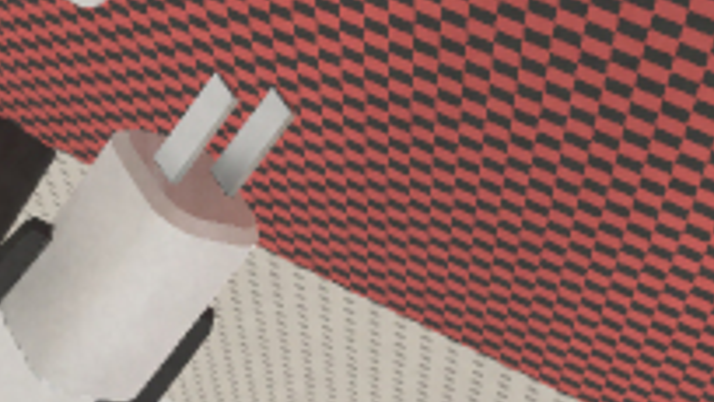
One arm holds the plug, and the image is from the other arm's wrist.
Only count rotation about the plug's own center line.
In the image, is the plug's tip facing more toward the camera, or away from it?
Toward
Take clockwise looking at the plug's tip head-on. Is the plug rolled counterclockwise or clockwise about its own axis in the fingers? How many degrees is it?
28.3° counterclockwise
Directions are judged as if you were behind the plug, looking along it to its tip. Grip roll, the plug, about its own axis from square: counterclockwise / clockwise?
Clockwise
